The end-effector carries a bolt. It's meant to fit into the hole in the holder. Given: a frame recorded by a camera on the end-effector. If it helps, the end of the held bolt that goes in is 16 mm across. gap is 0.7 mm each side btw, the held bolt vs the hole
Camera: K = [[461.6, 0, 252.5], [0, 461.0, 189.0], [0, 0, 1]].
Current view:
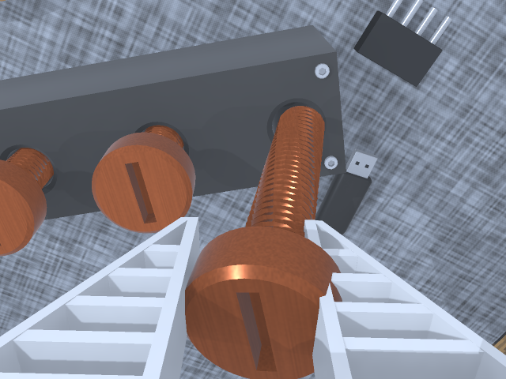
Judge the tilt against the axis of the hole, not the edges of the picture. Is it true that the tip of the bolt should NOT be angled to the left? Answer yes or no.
no
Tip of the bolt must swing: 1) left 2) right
1
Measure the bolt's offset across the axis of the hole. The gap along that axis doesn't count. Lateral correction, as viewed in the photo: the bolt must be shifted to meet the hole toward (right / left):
Left
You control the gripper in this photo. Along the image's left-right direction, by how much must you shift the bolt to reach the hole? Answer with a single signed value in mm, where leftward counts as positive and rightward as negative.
+1.6 mm
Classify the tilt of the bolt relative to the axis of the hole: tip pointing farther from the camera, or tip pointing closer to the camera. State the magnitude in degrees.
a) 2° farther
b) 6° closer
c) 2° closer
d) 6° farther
c
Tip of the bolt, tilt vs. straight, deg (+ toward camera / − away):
2°
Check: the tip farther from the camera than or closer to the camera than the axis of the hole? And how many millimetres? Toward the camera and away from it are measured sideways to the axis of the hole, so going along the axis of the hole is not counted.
Closer, 4.1 mm
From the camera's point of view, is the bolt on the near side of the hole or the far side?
The near side.
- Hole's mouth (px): [296, 127]
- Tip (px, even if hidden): [301, 126]
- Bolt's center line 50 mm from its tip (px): [282, 214]
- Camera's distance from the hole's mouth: 16.9 cm
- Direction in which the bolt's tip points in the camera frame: [0.18, -0.54, 0.82]
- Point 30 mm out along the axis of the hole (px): [306, 161]
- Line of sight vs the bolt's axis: 26°
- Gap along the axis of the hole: 11.7 mm
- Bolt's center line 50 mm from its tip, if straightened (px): [324, 198]
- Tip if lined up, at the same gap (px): [300, 139]
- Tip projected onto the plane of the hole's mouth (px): [297, 115]
